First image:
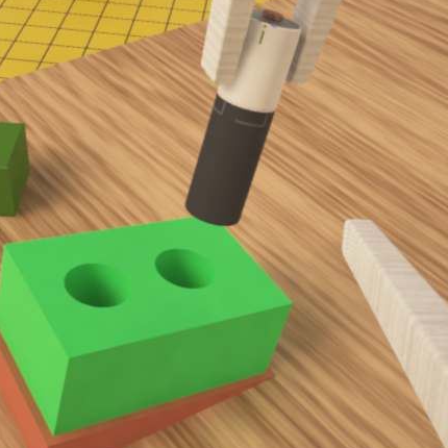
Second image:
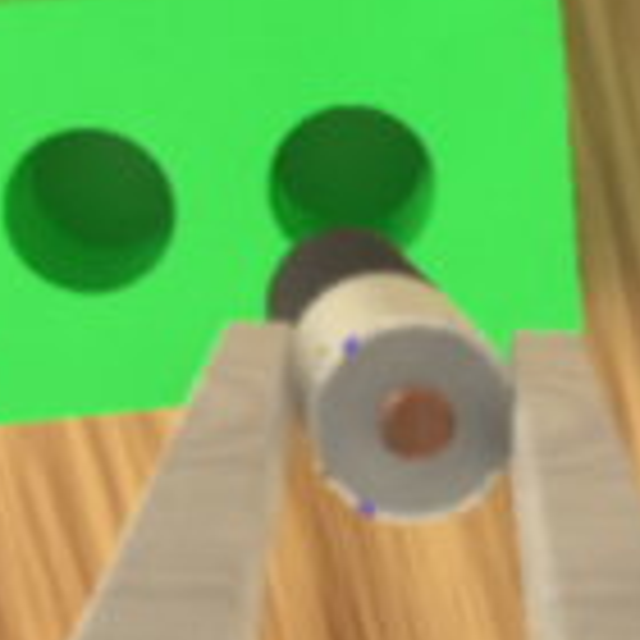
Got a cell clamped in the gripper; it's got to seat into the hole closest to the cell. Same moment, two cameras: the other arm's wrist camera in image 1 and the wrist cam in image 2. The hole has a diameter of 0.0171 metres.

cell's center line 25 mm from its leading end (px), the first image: (240, 121)
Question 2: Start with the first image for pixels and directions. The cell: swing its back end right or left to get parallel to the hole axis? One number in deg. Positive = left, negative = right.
+1
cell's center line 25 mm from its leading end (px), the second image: (374, 354)
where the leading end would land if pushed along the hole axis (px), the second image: (341, 247)
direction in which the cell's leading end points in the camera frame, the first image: [-0.28, 0.87, 0.41]
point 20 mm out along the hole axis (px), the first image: (202, 208)
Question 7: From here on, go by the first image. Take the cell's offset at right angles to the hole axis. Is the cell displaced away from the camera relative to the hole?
No
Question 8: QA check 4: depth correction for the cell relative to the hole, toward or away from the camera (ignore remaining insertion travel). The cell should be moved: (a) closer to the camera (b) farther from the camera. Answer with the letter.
b
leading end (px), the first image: (212, 212)
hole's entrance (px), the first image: (185, 268)
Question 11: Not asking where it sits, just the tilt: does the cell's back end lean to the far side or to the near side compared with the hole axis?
far side
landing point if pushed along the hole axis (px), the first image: (191, 283)
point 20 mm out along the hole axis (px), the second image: (355, 231)
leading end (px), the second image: (343, 305)
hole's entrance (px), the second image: (352, 188)
